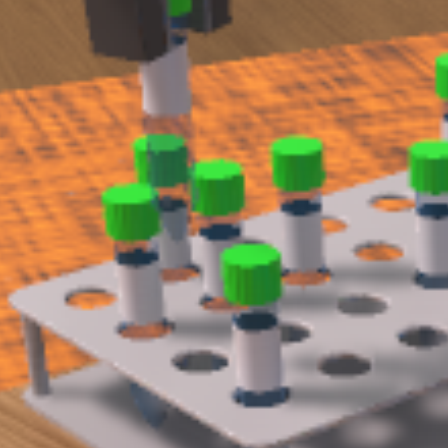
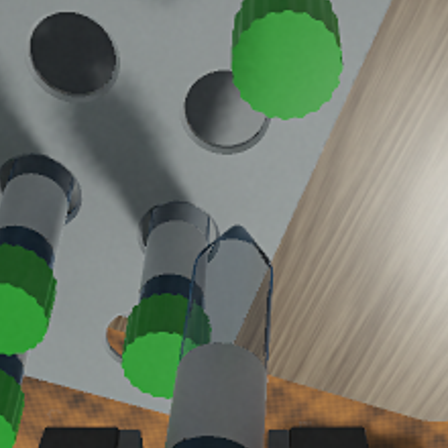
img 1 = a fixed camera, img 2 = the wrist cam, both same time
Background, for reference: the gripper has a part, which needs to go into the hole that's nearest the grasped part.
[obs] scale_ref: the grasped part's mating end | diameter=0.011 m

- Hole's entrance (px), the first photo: x=201, y=359
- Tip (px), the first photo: x=176, y=239
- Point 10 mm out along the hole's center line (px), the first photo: x=198, y=322
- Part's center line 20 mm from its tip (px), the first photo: x=171, y=157
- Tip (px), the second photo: x=237, y=233
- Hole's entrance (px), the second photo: x=225, y=112
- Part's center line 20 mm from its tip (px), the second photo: x=228, y=319
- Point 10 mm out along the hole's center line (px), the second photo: x=223, y=143
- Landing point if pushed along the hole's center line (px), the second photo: x=241, y=124
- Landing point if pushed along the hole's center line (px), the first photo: x=189, y=362

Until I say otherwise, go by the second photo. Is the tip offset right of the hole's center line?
Yes

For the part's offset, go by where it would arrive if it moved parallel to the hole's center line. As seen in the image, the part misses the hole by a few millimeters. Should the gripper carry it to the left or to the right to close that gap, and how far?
To the left, 3 mm

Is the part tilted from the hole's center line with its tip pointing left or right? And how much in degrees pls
2° right

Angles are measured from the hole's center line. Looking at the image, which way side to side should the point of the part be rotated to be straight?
Left

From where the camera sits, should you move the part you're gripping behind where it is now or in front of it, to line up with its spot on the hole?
In front

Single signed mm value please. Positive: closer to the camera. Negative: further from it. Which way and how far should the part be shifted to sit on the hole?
2
